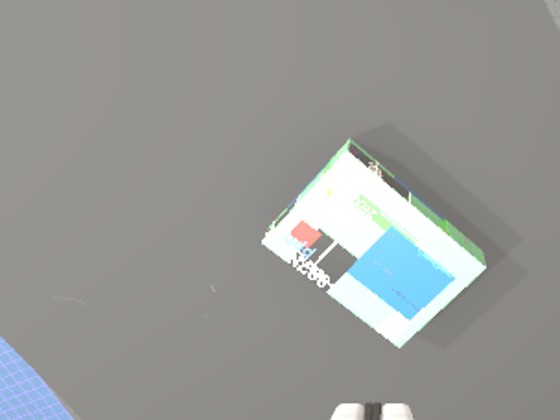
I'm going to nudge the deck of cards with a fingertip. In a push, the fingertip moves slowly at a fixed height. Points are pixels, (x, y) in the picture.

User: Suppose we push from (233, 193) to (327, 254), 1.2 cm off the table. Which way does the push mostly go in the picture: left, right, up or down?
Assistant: right

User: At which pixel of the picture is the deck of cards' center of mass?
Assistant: (375, 247)

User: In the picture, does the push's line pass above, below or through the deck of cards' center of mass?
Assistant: Below it

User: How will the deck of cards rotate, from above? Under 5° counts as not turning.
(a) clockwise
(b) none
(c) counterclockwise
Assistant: c
